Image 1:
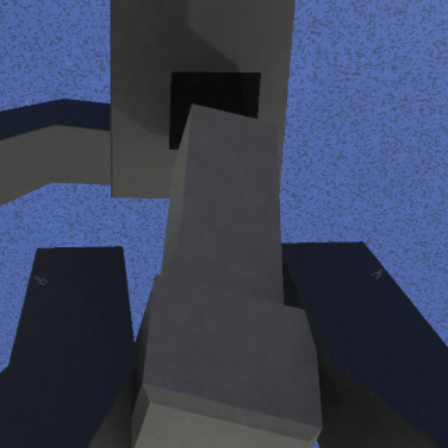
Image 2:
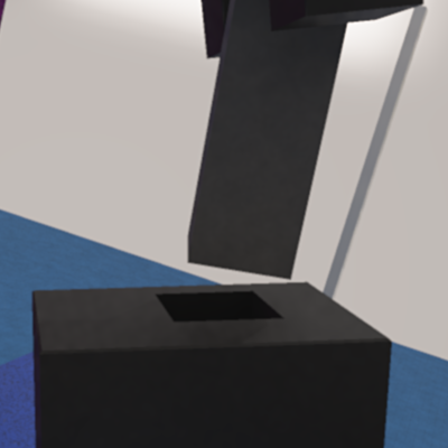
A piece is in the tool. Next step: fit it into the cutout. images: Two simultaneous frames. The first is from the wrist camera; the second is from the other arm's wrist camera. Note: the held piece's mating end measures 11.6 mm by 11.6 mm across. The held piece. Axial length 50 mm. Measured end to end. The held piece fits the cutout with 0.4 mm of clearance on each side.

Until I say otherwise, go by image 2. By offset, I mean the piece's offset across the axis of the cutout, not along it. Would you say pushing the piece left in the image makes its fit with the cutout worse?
No

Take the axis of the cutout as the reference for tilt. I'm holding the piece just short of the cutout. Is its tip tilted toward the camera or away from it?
Away from the camera.

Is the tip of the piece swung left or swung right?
It's swung left.

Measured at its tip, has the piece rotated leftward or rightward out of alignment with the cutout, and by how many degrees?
Leftward, 9°

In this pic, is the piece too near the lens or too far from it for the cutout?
Too far
